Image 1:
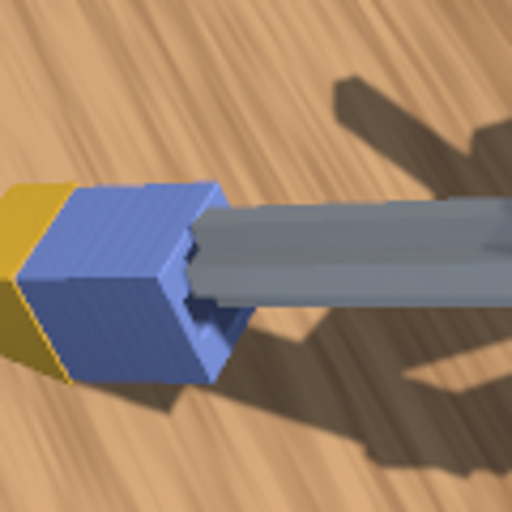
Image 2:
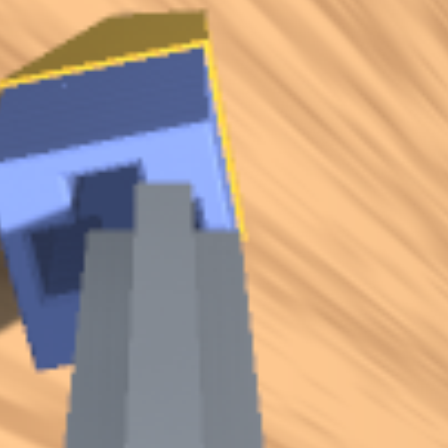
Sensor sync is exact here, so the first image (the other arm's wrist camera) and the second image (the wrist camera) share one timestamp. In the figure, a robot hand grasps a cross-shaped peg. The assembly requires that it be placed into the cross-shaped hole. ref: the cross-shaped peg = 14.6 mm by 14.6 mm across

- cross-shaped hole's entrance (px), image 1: [216, 282]
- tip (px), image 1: [209, 257]
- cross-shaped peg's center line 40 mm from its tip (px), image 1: [447, 254]
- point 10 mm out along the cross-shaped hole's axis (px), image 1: [272, 282]
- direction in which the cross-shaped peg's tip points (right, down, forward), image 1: [-0.78, -0.01, 0.63]
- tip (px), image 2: [164, 253]
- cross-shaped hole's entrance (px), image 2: [118, 252]
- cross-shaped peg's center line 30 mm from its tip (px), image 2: [164, 384]
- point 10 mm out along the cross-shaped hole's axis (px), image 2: [116, 291]
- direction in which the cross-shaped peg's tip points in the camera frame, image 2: [0.00, -0.51, 0.86]
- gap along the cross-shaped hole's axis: 0.1 mm
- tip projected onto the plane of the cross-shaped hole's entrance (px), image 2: [164, 252]
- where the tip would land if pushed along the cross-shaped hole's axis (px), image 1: [208, 258]
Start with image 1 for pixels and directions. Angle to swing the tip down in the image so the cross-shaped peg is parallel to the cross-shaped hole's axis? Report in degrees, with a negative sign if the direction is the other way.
0
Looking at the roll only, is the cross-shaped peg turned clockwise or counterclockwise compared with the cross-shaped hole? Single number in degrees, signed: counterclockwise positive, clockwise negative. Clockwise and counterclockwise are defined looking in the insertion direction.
-12
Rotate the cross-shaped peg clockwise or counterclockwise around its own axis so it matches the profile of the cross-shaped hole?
counterclockwise
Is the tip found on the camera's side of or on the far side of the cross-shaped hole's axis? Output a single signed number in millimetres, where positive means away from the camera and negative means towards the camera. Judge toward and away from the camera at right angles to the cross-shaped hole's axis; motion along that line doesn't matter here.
-2.2
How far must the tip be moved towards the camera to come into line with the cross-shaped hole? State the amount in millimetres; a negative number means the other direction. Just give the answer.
-2.2
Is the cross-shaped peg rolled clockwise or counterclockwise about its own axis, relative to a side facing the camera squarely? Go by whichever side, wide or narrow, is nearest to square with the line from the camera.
counterclockwise
